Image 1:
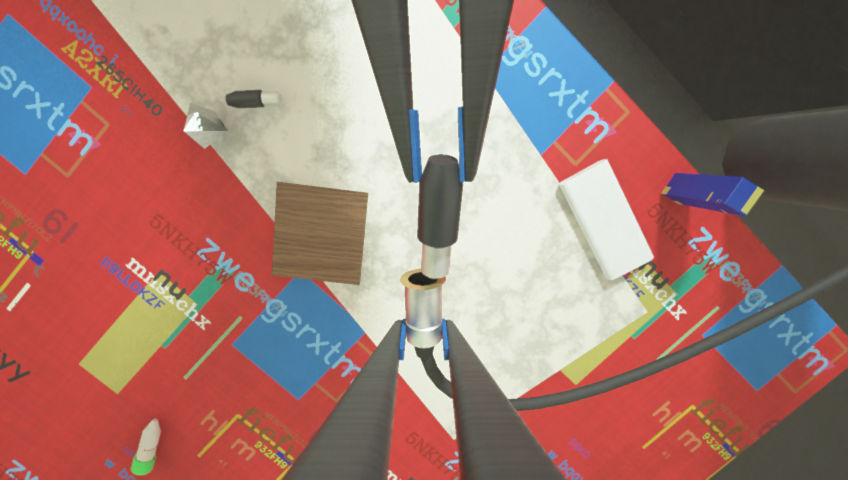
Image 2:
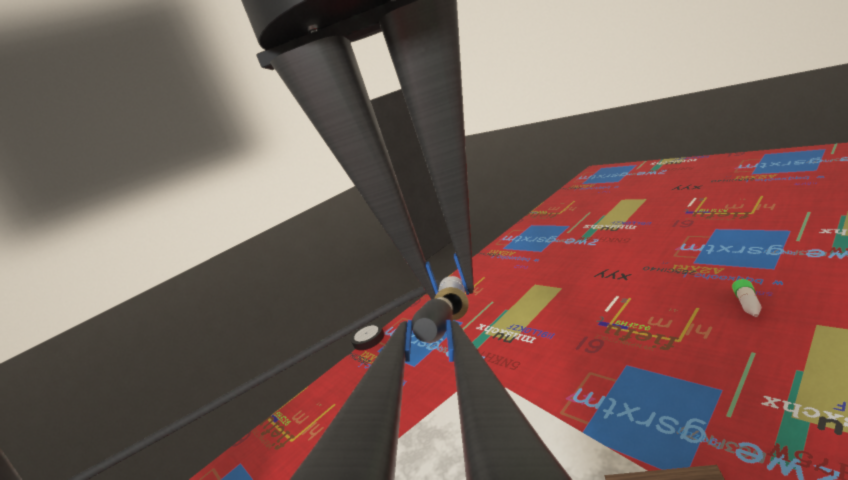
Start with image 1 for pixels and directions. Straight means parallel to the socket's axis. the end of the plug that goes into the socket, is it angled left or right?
left

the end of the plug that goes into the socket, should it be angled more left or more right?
right

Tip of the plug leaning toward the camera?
No

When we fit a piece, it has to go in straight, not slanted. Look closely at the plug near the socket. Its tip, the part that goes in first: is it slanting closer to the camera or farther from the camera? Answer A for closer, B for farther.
B

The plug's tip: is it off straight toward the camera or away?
Away, by 9°.

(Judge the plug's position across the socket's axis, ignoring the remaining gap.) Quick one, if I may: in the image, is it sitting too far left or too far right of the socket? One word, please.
right
